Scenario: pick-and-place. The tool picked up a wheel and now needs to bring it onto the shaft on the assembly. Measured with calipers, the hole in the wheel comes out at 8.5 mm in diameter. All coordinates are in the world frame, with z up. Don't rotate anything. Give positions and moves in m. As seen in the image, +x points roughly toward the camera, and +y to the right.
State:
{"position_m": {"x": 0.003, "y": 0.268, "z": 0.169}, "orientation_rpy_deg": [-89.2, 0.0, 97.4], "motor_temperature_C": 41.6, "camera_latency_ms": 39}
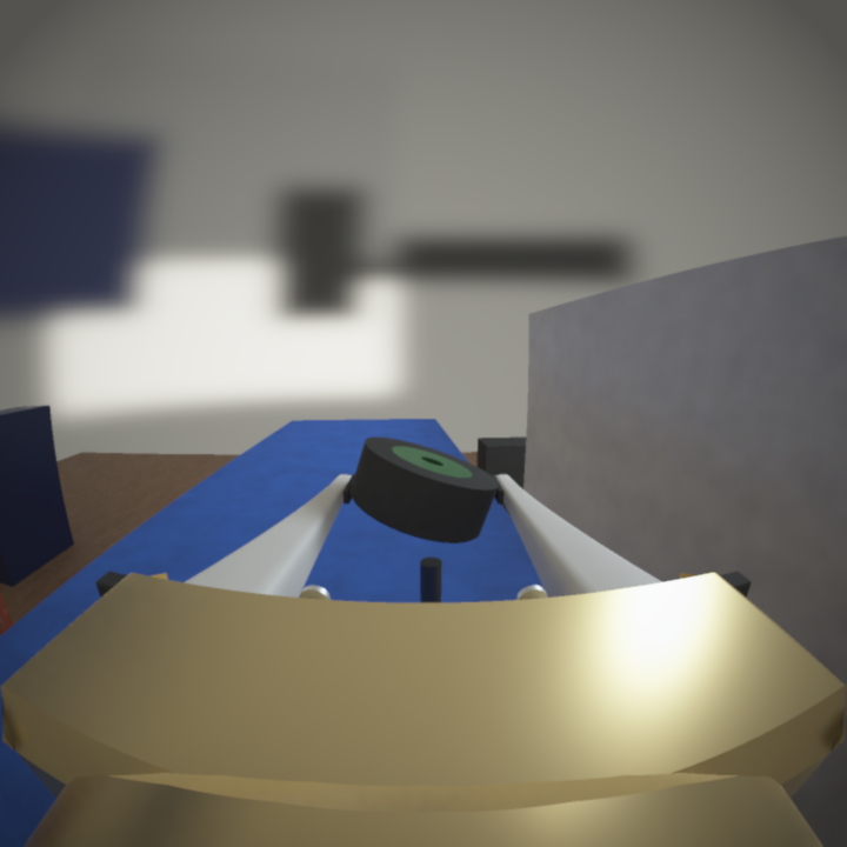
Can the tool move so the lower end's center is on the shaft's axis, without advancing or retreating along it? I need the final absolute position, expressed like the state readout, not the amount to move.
{"x": 0.006, "y": 0.274, "z": 0.169}
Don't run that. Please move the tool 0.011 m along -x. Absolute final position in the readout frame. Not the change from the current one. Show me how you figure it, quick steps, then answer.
Now at {"x": 0.003, "y": 0.268, "z": 0.169}
Move by {"x": -0.011, "y": 0.000, "z": 0.000}
x: 0.003 - 0.011 = -0.008
y: 0.268 + 0.000 = 0.268
z: 0.169 + 0.000 = 0.169
Answer: {"x": -0.008, "y": 0.268, "z": 0.169}
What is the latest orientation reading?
[-89.2, 0.0, 97.4]
